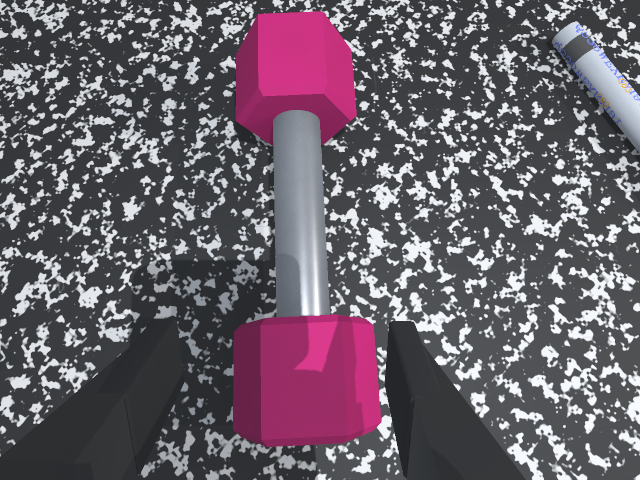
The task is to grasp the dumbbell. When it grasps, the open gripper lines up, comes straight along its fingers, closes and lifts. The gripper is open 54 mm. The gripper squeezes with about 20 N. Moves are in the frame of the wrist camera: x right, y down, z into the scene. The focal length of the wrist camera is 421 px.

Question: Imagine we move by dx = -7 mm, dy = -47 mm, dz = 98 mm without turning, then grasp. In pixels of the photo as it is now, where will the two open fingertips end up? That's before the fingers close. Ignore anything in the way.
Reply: [232, 204] and [341, 205]

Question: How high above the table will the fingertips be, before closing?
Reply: 22 mm

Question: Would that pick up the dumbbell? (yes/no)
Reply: yes
